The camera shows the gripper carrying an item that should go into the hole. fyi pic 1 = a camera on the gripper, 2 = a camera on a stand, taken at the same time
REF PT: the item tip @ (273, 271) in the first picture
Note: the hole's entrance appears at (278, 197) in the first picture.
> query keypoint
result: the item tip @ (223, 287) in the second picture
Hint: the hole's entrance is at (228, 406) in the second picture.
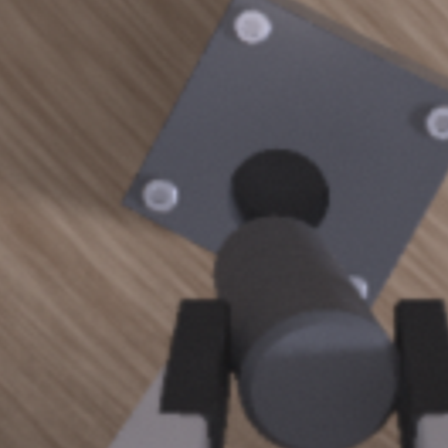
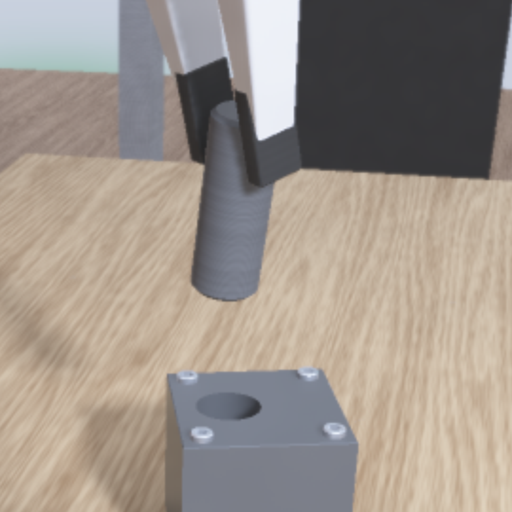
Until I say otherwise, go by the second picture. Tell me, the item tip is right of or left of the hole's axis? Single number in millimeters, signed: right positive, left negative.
-2.5
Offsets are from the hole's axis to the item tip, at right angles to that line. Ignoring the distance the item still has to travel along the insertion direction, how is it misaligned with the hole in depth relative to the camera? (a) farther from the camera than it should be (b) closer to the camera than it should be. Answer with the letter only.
b
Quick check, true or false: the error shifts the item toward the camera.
True
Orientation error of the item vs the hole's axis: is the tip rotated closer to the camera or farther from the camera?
farther
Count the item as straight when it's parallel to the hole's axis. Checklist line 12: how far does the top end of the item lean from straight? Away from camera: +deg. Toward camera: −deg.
-7°
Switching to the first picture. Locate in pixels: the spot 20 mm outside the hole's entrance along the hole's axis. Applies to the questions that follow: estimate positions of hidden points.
(274, 224)
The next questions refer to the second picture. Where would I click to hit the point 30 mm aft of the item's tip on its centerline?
(238, 178)
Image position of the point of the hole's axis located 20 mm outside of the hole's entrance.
(231, 338)
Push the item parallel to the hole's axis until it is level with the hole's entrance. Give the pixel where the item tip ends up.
(219, 409)
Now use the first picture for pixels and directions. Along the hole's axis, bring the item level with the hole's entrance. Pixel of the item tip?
(280, 215)
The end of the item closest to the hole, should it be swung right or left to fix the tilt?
It should be swung right.
